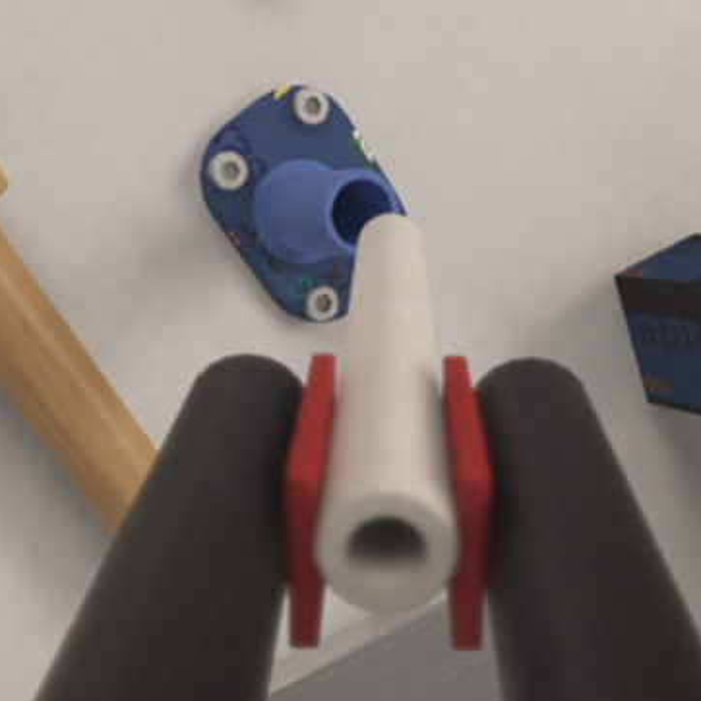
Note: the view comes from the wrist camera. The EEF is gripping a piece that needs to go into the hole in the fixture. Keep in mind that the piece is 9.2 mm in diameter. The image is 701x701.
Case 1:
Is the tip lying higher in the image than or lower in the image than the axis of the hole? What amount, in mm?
4 mm lower
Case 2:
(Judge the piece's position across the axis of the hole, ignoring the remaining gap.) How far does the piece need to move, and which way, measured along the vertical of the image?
4 mm toward the top
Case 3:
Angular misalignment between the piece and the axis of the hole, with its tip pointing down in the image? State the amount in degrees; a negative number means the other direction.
-12
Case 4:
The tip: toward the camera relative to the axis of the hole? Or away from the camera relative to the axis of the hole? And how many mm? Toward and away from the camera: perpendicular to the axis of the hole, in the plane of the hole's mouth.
0 mm
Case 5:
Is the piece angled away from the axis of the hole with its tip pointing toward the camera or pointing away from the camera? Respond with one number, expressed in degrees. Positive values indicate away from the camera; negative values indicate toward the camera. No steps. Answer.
+28
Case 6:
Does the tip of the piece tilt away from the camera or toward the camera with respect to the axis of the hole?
Away
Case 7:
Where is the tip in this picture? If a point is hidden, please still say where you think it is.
[390, 246]
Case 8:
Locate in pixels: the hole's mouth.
[362, 213]
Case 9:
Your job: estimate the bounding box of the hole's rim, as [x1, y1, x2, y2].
[331, 178, 392, 248]
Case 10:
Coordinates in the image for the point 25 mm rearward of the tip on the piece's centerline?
[390, 294]
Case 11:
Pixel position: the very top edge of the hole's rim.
[364, 178]
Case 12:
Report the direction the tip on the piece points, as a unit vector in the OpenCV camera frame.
[0.00, -0.33, 0.94]
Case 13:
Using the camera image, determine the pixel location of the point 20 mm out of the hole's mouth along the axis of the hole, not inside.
[432, 215]
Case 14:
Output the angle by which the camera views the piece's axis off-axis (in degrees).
13
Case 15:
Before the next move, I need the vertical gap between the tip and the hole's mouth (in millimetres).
9
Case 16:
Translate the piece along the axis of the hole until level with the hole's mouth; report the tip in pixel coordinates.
[363, 244]
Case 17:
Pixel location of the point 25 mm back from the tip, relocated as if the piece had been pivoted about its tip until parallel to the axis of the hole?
[489, 254]
